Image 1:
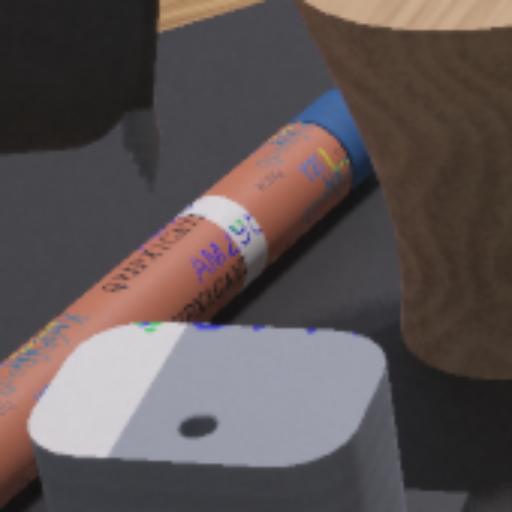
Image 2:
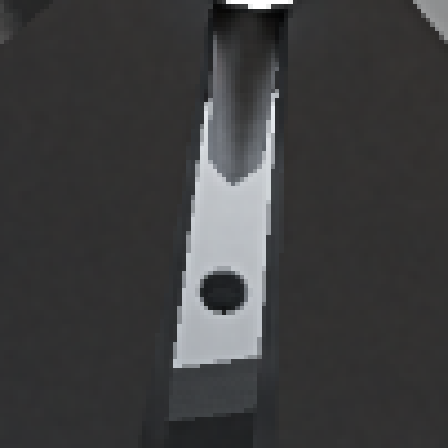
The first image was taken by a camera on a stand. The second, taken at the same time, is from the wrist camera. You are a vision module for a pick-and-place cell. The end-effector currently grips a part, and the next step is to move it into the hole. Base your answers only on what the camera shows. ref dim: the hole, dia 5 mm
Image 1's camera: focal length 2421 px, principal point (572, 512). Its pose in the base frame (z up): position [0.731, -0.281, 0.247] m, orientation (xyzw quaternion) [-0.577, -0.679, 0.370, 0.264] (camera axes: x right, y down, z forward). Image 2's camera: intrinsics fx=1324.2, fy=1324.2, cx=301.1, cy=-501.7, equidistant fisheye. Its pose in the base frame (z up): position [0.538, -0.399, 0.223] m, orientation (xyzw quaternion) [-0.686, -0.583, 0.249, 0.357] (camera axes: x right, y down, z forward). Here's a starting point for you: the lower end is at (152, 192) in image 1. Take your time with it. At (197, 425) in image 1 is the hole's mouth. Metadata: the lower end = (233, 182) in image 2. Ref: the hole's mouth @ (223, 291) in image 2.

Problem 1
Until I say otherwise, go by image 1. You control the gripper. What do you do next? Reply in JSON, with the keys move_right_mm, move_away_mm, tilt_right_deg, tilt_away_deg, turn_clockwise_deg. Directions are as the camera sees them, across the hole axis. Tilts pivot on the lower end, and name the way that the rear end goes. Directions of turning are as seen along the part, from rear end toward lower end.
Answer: {"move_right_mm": 0.0, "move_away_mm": 0.0, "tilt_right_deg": 0, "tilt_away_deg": 0, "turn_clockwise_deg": 0}

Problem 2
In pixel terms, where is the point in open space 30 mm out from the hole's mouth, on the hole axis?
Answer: (156, 215)

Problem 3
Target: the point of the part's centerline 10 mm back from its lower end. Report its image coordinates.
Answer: (137, 115)

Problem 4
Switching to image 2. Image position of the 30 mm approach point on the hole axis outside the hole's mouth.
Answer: (232, 194)

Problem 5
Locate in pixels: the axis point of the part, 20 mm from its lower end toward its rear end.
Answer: (242, 83)

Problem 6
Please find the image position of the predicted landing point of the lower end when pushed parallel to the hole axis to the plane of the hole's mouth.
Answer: (223, 292)

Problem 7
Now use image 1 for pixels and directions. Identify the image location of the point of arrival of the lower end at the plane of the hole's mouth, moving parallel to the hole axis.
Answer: (197, 425)
